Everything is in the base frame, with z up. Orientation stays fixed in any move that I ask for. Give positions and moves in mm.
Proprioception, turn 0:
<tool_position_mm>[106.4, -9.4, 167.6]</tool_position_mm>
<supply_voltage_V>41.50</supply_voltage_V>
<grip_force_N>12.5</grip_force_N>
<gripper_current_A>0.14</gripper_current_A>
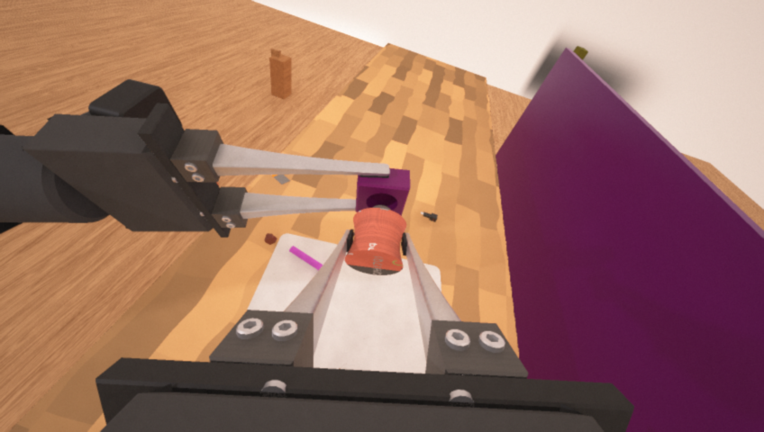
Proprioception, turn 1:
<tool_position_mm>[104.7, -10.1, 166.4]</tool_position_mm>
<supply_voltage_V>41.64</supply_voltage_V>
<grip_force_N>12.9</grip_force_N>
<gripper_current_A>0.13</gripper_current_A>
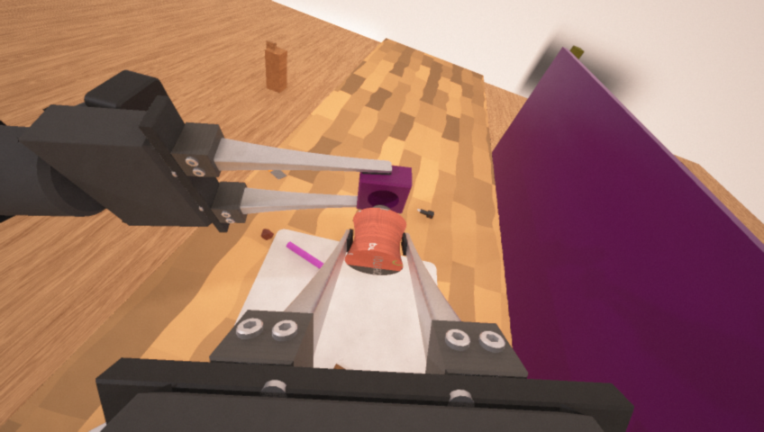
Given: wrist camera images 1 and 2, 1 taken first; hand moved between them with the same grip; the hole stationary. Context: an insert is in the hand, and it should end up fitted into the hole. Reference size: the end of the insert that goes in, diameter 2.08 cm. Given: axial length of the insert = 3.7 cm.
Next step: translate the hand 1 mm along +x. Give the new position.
[105.7, -10.1, 166.4]

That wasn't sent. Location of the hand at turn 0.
[106.4, -9.4, 167.6]
